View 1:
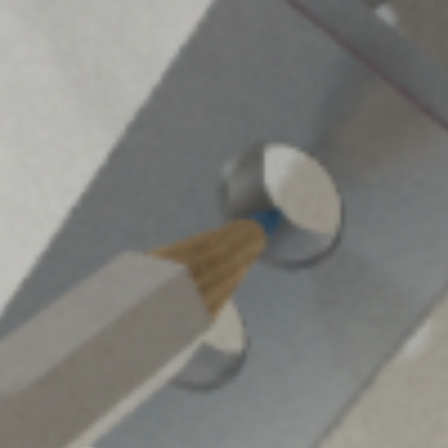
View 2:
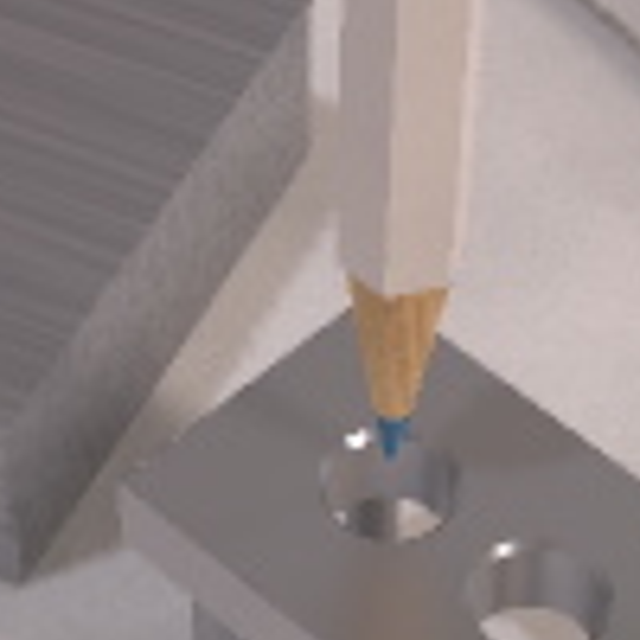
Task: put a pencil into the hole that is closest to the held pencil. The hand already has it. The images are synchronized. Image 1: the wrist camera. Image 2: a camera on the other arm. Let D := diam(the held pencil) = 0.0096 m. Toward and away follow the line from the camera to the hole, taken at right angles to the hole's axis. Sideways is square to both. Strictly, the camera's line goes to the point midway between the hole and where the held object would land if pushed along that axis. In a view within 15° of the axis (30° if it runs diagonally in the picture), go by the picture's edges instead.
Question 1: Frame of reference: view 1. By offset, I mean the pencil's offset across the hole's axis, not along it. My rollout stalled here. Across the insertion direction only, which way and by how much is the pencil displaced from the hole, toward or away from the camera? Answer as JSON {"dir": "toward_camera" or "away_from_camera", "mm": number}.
{"dir": "toward_camera", "mm": 0.9}

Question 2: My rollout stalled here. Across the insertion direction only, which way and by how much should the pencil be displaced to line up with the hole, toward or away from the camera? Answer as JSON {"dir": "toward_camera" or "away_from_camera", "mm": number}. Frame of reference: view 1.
{"dir": "away_from_camera", "mm": 0.9}

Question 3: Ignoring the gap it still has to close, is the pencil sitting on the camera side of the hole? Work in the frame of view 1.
Yes
